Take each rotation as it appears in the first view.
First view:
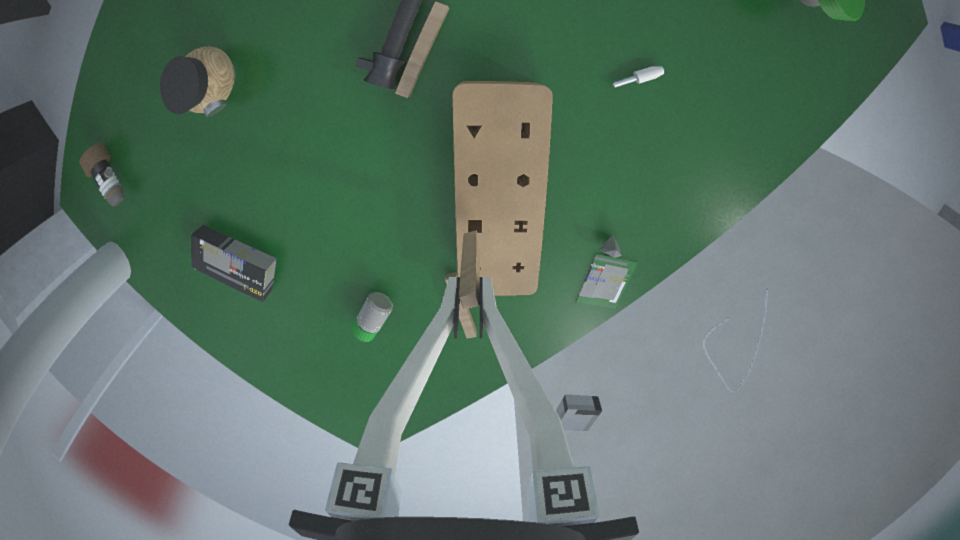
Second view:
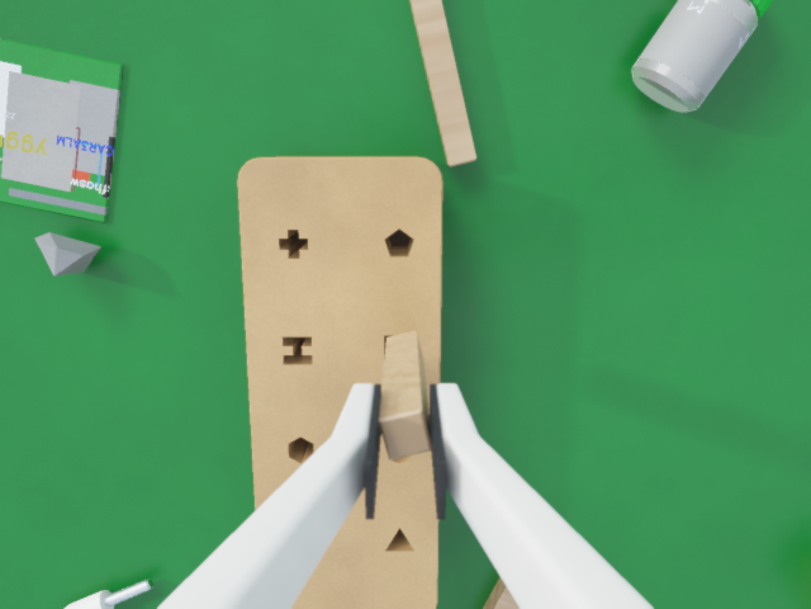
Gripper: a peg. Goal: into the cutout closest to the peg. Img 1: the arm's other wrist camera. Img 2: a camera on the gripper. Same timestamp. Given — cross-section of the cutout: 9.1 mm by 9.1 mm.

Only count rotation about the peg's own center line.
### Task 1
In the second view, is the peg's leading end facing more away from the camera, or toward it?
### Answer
Away
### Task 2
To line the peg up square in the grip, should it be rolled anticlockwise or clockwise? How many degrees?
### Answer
Clockwise, 14.2 degrees
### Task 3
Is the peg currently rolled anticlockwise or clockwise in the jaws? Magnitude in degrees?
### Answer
Anticlockwise, 14.2 degrees
